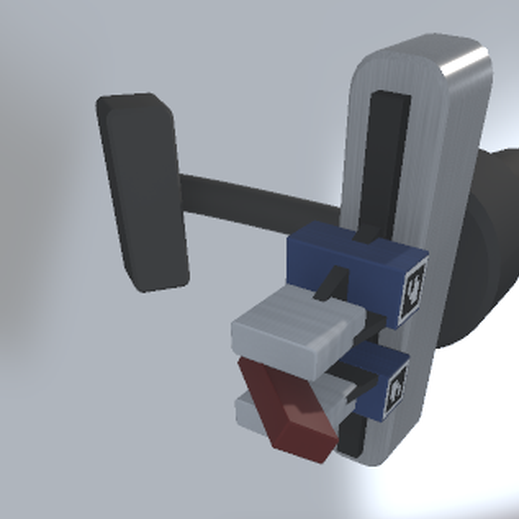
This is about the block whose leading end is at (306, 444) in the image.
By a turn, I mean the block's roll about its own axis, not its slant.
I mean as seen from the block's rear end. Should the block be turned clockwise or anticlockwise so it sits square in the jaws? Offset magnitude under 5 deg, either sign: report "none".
clockwise
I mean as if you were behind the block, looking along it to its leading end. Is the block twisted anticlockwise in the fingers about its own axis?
yes
